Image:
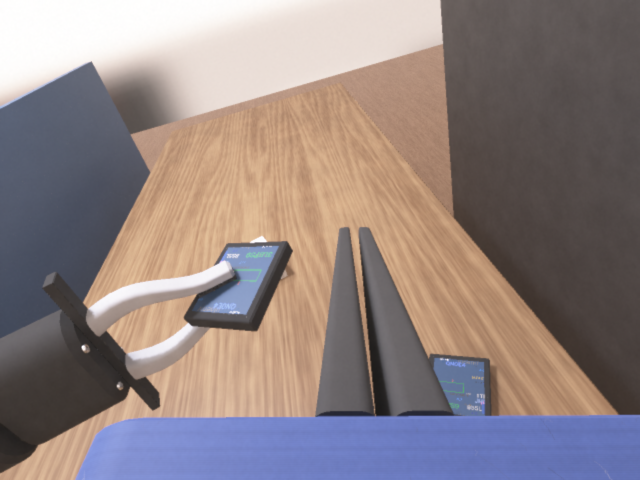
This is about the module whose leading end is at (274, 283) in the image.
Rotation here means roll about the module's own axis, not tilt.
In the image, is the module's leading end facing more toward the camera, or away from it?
Toward
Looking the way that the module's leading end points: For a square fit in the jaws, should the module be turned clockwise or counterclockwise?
Counterclockwise
